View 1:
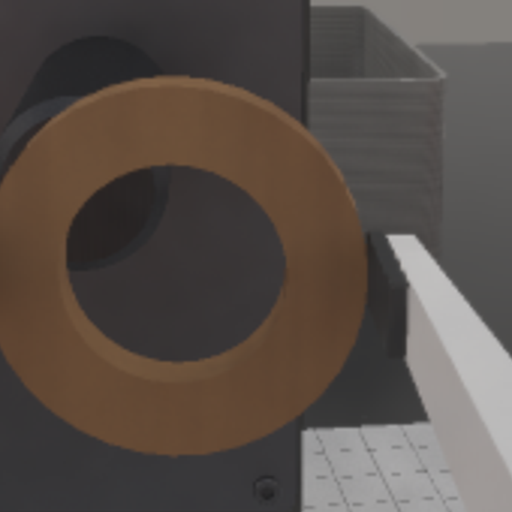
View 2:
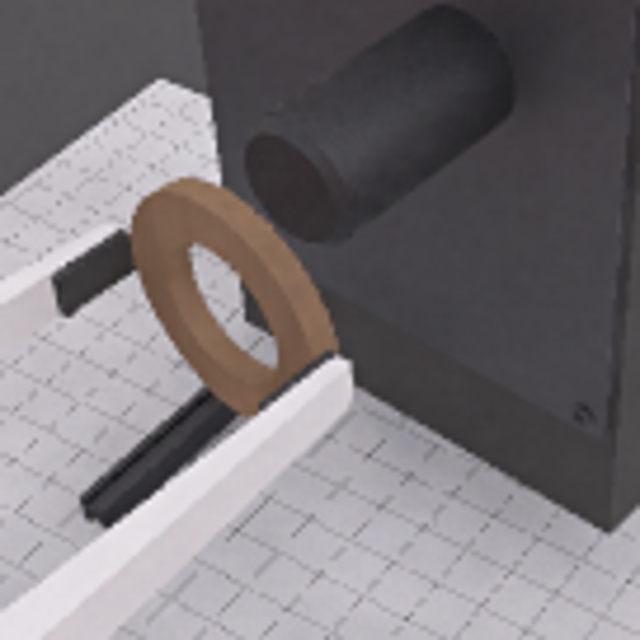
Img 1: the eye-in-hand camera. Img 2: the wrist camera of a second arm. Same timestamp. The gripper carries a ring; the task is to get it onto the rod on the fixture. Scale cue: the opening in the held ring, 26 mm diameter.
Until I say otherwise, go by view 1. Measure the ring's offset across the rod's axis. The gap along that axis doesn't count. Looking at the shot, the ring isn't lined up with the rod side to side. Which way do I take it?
Left
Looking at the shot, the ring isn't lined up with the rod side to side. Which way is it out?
Right
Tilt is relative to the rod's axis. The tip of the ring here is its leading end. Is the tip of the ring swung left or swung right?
It's swung right.
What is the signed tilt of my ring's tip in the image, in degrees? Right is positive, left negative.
3.3°
